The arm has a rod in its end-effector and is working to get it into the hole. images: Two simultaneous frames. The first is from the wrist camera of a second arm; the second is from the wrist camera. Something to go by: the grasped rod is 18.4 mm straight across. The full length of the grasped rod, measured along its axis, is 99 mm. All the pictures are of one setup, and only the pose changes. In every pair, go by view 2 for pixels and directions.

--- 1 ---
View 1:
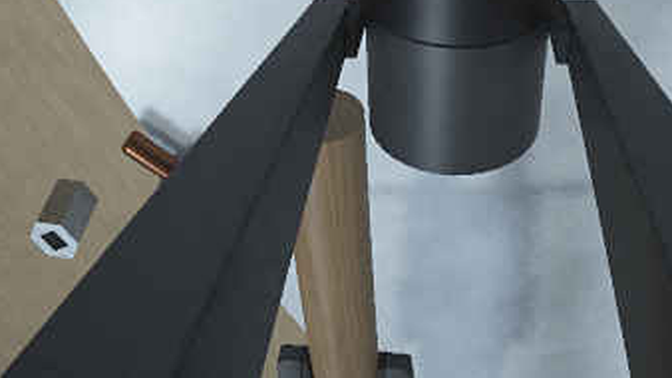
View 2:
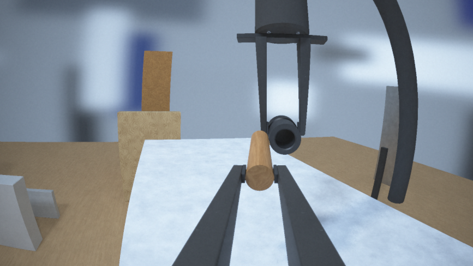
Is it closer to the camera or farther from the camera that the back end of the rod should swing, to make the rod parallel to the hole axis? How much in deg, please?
0°
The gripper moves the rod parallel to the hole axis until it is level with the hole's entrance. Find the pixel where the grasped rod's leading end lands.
(259, 138)

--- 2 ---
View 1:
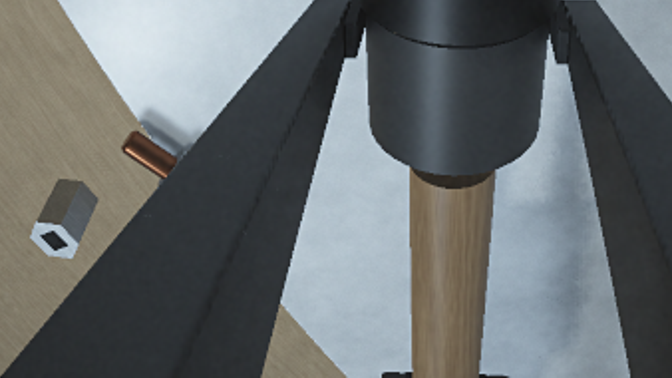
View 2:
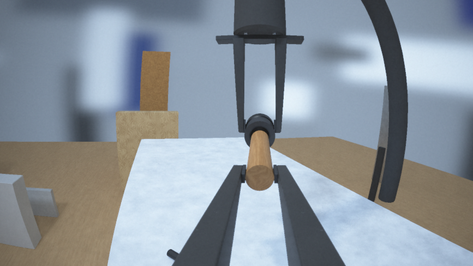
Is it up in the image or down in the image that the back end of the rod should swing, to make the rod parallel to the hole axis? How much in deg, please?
0°
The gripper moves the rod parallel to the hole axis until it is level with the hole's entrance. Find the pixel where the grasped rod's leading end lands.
(259, 136)

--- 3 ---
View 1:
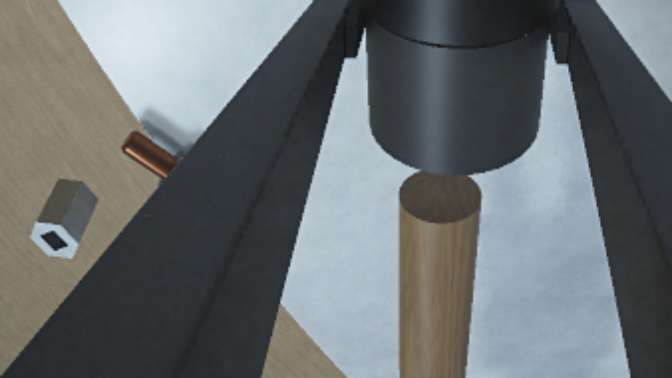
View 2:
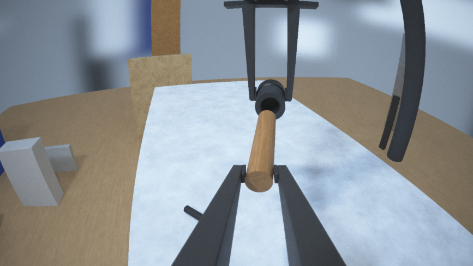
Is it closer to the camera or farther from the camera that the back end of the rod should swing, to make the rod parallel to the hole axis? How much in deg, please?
Farther, 1°
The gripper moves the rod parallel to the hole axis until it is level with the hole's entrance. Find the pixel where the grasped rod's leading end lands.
(267, 109)

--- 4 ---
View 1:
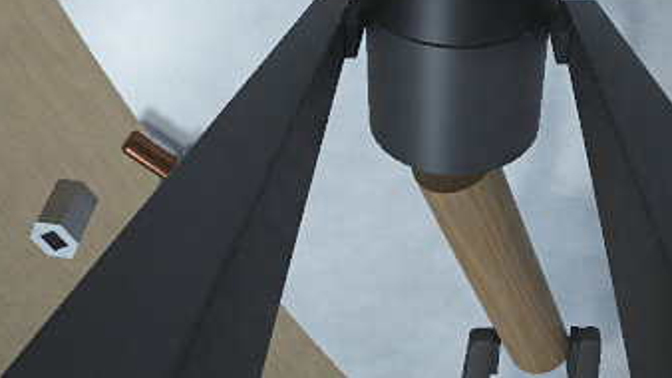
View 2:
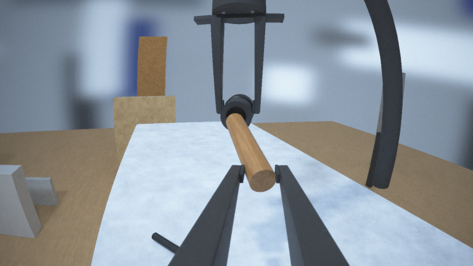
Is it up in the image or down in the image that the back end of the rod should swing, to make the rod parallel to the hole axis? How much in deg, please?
Up, 9°
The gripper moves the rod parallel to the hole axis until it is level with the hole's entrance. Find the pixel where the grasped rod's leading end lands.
(236, 118)
